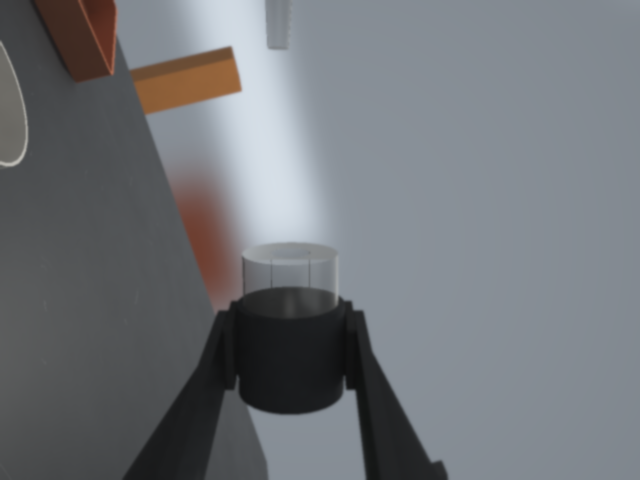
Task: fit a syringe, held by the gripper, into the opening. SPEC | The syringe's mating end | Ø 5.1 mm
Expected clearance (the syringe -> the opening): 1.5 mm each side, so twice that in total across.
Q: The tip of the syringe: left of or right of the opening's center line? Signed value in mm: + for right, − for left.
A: -2
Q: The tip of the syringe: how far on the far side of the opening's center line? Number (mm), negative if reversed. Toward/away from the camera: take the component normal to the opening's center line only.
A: -1
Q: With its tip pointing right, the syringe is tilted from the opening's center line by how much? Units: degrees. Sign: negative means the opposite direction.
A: -1
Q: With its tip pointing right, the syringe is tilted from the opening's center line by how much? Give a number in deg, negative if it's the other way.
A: -1
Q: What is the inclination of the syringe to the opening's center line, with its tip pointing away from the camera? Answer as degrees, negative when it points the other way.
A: -4
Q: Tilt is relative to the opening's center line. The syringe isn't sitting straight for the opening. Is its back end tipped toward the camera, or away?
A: Away
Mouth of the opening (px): (290, 252)
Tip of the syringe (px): (278, 48)
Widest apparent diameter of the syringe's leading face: 21 px
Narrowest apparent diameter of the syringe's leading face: 4 px
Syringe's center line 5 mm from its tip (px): (278, 20)
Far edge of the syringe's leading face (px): (278, 50)
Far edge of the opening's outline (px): (290, 248)
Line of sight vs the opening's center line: 76°
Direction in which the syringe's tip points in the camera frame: [-0.02, 0.99, 0.15]
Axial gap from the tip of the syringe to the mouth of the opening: 40 mm
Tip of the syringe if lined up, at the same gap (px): (288, 48)
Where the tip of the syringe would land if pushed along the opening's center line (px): (280, 253)
